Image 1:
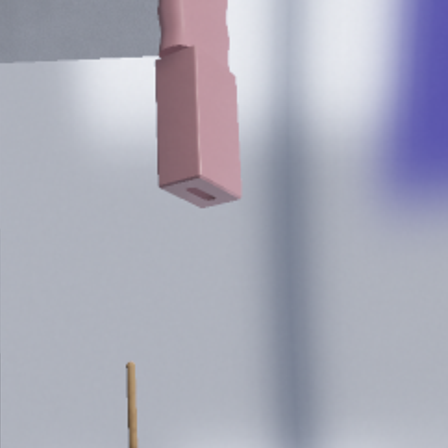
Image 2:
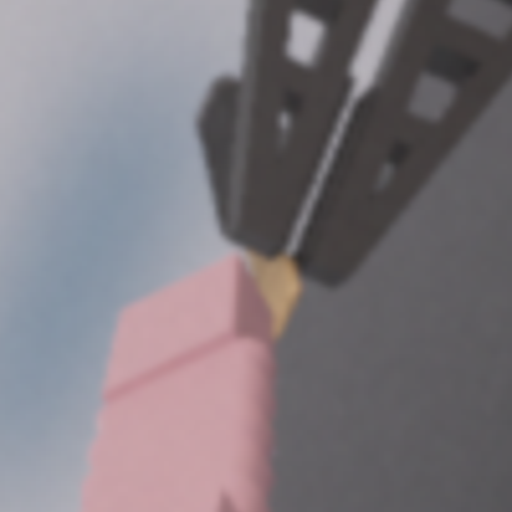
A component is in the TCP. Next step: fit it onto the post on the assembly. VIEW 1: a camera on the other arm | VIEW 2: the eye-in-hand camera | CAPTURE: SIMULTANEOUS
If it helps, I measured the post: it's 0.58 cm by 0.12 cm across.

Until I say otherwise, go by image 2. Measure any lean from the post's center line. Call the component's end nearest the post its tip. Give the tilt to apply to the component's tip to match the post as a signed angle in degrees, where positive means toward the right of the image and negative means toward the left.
-4°
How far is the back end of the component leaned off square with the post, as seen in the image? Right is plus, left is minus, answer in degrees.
-4°
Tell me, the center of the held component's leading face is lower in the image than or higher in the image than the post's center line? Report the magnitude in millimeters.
higher, 4.9 mm
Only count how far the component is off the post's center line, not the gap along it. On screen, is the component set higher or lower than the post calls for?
higher
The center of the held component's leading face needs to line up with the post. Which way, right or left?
right
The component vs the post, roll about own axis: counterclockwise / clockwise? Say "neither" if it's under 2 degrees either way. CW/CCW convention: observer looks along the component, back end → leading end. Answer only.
clockwise
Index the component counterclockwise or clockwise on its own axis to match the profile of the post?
counterclockwise
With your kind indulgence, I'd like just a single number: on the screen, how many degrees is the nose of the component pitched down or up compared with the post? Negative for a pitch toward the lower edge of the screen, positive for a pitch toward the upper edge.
+8°
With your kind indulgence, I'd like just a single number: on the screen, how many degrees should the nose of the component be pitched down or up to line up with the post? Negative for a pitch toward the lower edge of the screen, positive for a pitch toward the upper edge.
-8°
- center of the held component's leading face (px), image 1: [201, 194]
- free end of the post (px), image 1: [130, 362]
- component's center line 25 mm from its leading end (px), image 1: [194, 28]
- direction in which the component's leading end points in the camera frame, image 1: [0.02, 0.98, -0.20]
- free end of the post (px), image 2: [285, 312]
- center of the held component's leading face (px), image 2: [197, 314]
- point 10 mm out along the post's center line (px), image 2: [293, 337]
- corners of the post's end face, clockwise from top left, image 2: [293, 283], [304, 288], [277, 341], [266, 336]
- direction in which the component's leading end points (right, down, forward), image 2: [0.13, -0.43, 0.89]
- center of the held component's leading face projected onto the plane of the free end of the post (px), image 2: [190, 261]
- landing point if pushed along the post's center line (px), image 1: [207, 359]
